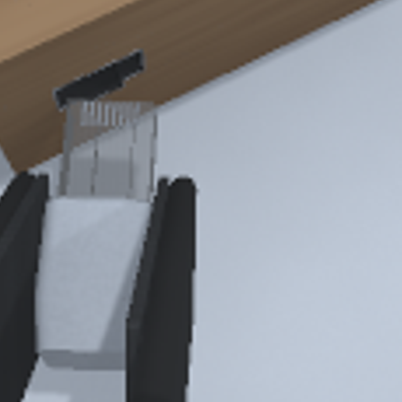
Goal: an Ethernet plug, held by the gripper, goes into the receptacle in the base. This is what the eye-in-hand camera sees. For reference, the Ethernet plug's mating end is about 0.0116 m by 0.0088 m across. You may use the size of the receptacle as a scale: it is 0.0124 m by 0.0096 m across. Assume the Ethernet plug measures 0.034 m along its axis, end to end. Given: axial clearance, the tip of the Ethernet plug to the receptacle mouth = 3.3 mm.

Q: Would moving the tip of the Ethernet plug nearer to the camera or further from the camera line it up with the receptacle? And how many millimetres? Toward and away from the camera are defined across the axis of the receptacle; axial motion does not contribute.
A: nearer, 4.1 mm

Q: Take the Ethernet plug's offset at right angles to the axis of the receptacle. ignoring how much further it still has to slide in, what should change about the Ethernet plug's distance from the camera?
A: make it closer

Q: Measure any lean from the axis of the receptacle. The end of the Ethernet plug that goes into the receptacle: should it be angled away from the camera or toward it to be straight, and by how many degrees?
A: Toward the camera, 12°

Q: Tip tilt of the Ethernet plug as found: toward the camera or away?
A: As found, the tip is tilted 12° away from the camera.

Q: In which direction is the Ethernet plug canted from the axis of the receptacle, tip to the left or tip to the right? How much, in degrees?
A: right, 29 degrees

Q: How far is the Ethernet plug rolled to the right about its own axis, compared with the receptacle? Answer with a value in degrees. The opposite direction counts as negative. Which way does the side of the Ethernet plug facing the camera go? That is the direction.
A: 0

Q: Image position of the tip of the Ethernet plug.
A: [113, 110]

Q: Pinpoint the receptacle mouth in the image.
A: [100, 80]

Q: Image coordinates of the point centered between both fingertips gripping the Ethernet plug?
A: [104, 251]

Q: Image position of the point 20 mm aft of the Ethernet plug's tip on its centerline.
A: [101, 250]

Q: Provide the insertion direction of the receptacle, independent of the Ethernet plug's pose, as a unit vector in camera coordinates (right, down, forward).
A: [-0.48, -0.83, 0.28]

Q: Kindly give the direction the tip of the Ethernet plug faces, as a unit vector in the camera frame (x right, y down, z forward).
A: [0.02, -0.89, 0.46]

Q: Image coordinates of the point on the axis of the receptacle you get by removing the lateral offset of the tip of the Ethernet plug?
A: [111, 100]

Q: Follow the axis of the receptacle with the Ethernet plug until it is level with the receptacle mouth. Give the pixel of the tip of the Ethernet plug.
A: [103, 90]

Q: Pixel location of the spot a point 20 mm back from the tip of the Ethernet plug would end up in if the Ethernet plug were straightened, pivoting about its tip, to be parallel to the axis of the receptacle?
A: [181, 238]
